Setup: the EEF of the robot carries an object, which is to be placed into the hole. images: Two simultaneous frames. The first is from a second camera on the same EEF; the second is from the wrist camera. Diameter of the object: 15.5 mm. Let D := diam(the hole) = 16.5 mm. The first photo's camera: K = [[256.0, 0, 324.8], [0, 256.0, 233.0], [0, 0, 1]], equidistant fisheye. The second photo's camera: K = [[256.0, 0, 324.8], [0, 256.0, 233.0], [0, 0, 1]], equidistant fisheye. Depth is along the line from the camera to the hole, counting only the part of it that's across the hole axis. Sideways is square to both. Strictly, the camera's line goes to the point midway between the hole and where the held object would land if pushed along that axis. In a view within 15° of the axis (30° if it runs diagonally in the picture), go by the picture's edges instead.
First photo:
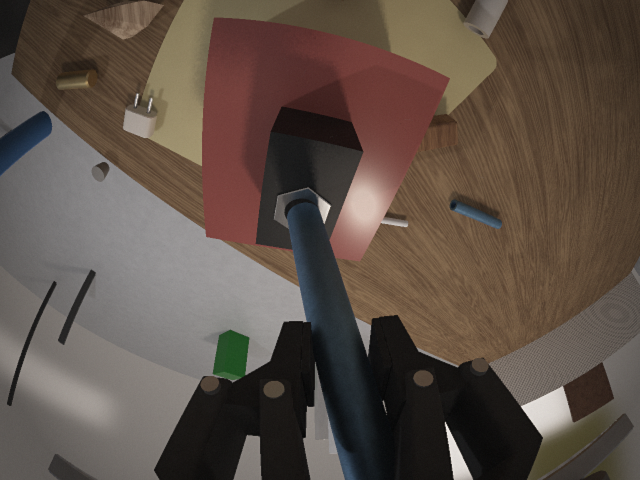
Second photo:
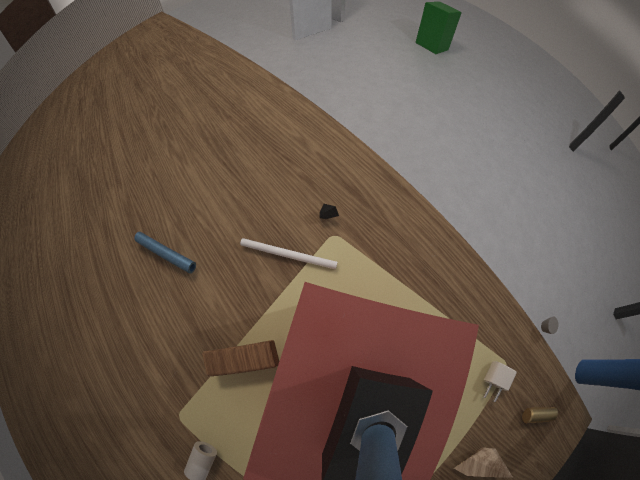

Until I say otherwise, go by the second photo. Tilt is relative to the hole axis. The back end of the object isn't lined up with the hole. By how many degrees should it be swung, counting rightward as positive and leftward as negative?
+9°

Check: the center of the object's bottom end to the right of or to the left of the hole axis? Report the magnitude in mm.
Left, 1 mm

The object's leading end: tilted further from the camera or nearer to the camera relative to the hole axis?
Further
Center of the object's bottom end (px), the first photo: [303, 216]
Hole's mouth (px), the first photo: [301, 212]
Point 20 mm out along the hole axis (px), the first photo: [300, 243]
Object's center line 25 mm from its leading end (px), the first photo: [313, 256]
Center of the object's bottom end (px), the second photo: [378, 438]
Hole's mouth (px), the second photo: [379, 436]
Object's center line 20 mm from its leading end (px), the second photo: [378, 457]
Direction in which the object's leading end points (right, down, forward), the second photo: [0.18, 0.35, 0.92]
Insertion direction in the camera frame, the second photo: [0.00, 0.35, 0.94]
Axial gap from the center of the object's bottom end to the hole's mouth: 3 mm
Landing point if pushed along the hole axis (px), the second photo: [377, 436]
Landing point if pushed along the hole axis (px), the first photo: [304, 212]
